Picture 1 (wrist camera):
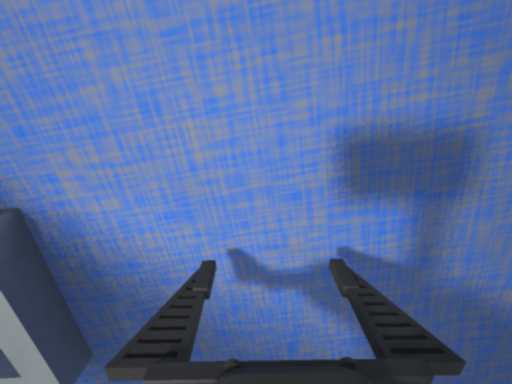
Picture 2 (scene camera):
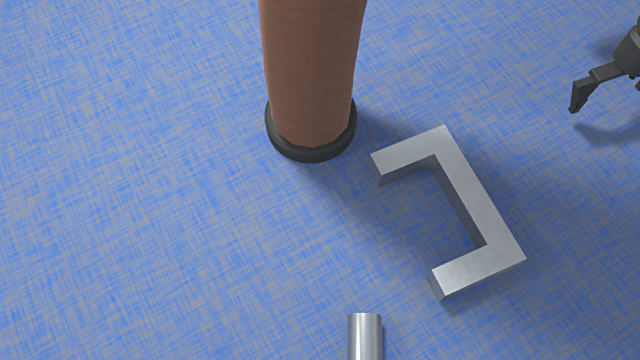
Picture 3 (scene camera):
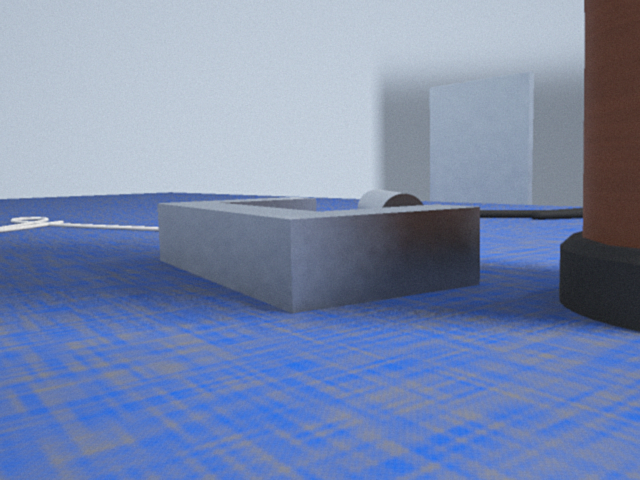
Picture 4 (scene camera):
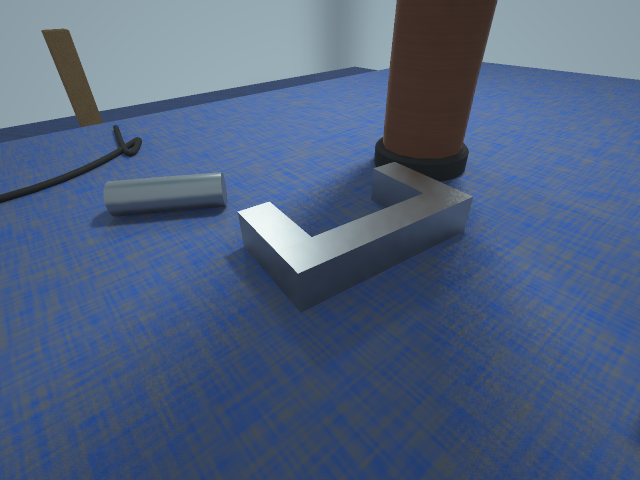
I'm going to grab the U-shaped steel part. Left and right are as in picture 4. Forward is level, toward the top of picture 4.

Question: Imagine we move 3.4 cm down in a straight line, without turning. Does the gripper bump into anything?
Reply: Yes.
